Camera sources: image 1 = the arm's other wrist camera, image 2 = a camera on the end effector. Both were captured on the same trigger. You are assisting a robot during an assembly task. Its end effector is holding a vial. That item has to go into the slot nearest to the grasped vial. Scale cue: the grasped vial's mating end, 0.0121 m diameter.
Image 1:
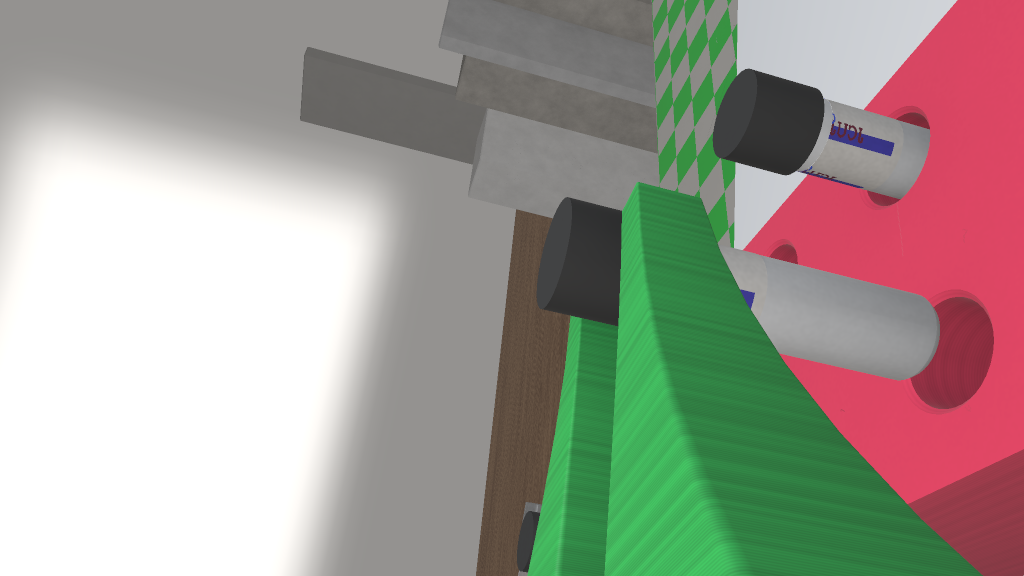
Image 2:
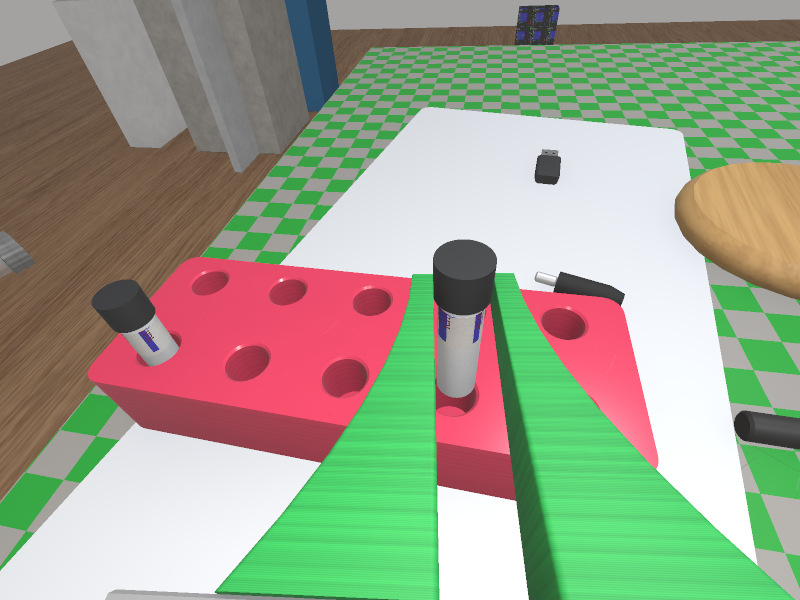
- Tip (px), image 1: (910, 338)
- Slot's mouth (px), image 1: (943, 351)
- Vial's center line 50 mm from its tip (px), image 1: (563, 255)
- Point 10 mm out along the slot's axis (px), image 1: (879, 335)
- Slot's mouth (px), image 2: (452, 392)
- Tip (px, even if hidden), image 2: (455, 382)
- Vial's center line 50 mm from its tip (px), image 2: (464, 263)
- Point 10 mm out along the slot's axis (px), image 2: (453, 375)
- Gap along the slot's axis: 5.7 mm
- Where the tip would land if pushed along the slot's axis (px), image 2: (454, 392)
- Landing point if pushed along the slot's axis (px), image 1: (946, 347)
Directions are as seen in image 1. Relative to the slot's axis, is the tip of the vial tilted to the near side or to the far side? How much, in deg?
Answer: 0 deg
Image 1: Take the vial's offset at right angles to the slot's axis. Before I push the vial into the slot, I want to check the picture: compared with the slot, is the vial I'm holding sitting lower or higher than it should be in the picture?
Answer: higher
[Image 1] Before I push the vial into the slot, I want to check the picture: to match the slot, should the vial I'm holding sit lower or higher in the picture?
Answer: lower
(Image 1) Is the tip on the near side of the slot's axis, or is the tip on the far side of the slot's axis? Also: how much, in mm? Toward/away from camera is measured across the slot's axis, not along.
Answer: Near side, 0.5 mm
